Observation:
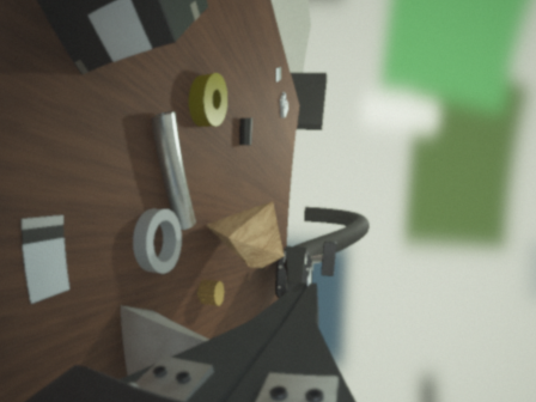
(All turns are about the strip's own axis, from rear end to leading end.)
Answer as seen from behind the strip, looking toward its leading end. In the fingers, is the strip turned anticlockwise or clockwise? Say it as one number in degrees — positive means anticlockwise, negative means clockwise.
-4
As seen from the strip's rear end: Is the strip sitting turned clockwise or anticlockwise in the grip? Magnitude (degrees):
4° clockwise
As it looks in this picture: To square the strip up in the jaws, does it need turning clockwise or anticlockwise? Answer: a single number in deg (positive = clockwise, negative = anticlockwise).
-4
